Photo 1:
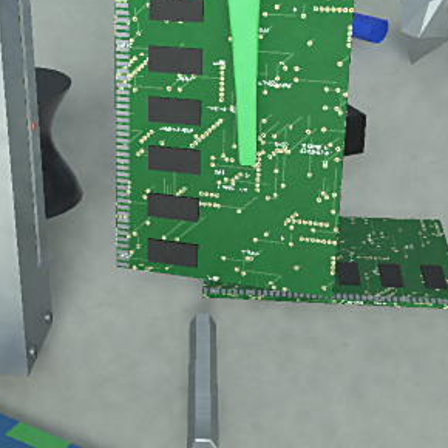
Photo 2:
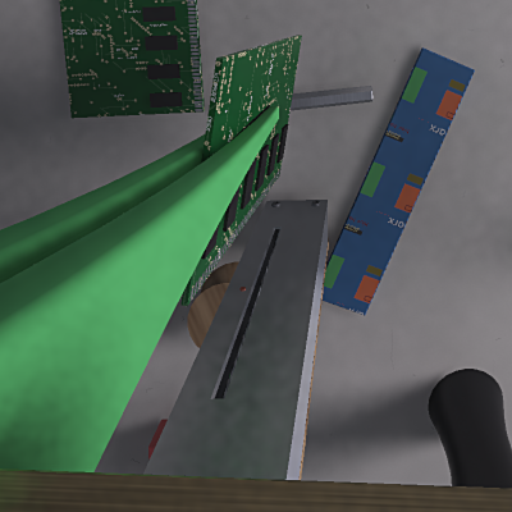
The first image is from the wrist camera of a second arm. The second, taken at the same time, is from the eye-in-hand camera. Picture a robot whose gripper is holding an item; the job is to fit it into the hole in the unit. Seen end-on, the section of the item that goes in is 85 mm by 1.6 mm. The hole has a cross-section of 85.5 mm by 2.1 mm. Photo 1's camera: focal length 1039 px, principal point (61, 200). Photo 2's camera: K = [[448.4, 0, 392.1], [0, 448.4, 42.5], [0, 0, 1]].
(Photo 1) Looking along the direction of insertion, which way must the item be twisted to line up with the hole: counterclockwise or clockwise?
counterclockwise
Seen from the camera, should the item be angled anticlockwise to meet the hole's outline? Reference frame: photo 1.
Yes
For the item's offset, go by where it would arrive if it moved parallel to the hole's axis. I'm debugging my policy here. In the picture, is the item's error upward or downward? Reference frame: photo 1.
Upward
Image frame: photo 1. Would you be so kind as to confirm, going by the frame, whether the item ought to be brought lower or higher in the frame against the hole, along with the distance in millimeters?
Lower, 2.1 mm
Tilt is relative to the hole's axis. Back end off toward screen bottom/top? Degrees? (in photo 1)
Toward screen bottom, 3°
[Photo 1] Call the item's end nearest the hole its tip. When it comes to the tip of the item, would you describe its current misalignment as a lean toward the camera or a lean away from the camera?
Away
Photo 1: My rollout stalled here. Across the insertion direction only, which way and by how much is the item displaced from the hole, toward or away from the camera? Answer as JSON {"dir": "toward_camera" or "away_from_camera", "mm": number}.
{"dir": "away_from_camera", "mm": 3.1}
